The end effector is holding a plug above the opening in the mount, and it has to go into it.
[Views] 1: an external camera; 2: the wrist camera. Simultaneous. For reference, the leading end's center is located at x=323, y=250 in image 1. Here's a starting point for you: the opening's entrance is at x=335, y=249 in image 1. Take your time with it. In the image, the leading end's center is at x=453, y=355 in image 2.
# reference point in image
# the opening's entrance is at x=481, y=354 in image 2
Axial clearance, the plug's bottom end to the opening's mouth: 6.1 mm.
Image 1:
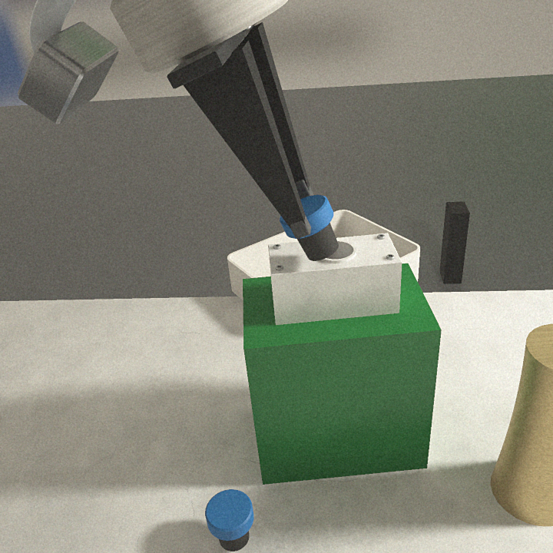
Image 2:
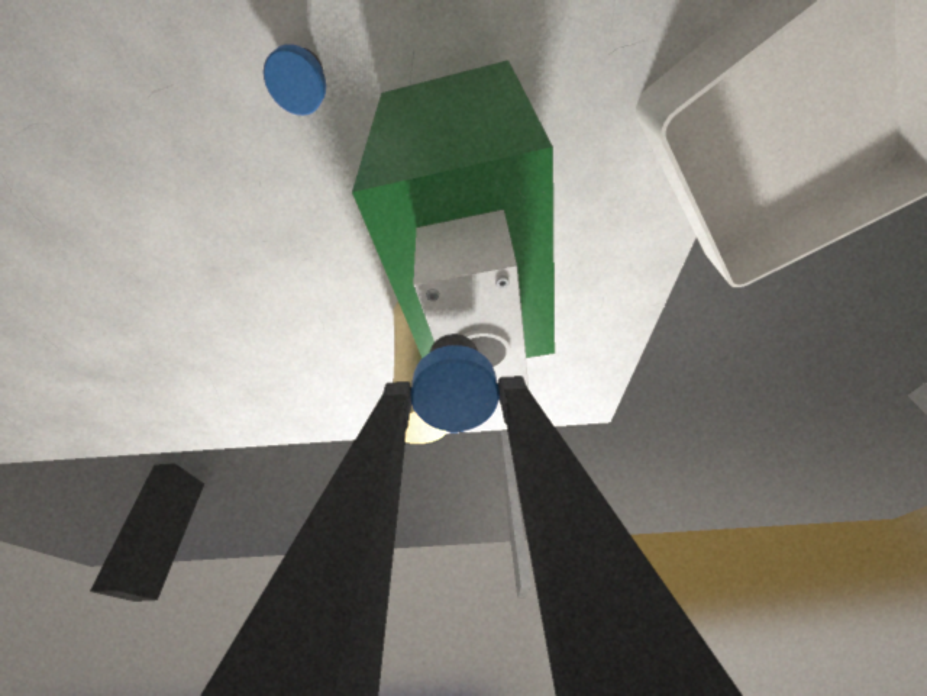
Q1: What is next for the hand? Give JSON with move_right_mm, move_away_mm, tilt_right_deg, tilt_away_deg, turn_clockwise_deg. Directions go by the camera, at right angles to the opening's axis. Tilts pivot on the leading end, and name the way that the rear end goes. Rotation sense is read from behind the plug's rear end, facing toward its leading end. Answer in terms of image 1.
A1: {"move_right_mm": 7.4, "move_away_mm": 11.0, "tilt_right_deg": 21, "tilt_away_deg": -1, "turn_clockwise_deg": 0}
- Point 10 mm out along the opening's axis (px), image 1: x=335, y=235
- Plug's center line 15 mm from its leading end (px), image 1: x=312, y=229
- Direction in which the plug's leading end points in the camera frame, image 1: [0.43, 0.78, 0.46]
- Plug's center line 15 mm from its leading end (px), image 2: x=454, y=376
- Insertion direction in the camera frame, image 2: [-0.04, -0.75, 0.66]
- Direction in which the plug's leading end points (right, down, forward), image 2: [-0.02, -0.47, 0.88]
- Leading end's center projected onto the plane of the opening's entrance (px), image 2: x=453, y=344
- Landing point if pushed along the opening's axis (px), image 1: x=323, y=259

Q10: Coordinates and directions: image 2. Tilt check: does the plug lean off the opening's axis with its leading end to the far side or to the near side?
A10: Far side

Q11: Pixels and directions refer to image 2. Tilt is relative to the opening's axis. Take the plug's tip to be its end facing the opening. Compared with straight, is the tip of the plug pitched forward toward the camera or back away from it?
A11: The tip is pitched back away from the camera.
